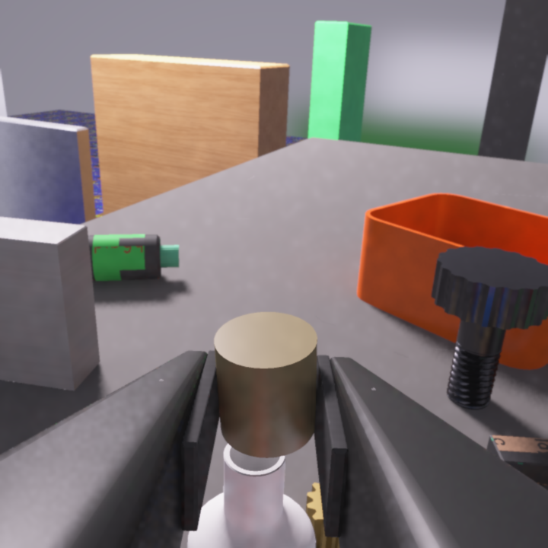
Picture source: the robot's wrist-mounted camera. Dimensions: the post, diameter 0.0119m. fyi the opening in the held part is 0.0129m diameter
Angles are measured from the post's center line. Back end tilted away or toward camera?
toward

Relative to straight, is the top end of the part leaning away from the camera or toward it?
It leans 3 degrees toward the camera.

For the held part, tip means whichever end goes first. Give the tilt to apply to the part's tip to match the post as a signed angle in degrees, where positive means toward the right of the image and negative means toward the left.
-3°

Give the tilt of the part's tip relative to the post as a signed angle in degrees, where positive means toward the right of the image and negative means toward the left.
+3°

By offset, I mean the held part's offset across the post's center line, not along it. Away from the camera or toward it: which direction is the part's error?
Toward the camera.

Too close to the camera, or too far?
Too close.

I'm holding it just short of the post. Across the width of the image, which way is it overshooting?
To the right.

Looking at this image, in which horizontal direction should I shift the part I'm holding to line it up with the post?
To the left.
